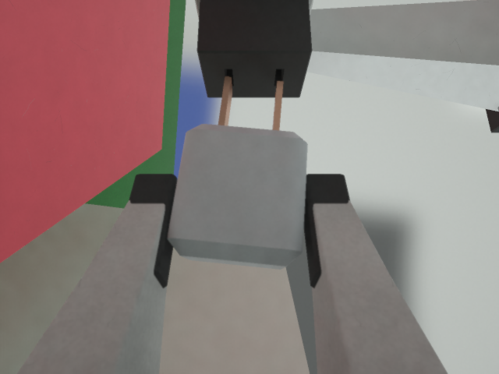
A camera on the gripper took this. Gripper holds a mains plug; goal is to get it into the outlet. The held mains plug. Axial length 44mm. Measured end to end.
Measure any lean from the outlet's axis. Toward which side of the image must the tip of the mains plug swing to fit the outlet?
Left

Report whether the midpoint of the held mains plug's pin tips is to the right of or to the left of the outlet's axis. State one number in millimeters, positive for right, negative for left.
0.0

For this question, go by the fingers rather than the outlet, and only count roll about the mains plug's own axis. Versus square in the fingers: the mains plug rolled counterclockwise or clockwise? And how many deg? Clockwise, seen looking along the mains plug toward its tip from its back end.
0 deg

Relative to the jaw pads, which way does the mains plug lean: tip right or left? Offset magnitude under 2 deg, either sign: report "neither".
right
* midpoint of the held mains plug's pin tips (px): [254, 85]
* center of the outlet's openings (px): [254, 77]
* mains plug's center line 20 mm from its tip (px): [245, 158]
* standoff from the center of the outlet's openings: 2.4 mm
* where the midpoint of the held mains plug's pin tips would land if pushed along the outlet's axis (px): [254, 77]
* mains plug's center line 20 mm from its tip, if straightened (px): [254, 159]
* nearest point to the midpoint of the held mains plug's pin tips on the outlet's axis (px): [254, 85]
